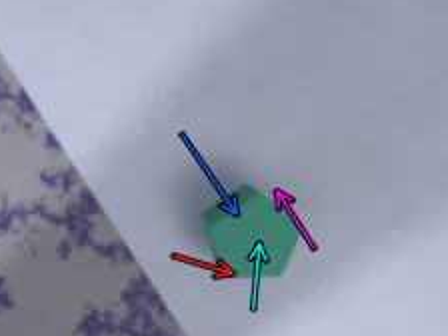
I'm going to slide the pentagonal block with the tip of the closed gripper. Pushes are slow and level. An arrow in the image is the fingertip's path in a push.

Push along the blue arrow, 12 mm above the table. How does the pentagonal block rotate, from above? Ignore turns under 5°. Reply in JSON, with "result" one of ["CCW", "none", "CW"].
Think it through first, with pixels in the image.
The push goes from (182, 134) to (236, 214).
In the image, it goes mostly down.
The center of mass is at (249, 233).
The push's line passes through the center of mass.
Pushing down, through the center of mass, slides it with almost no turn.
Answer: {"result": "none"}
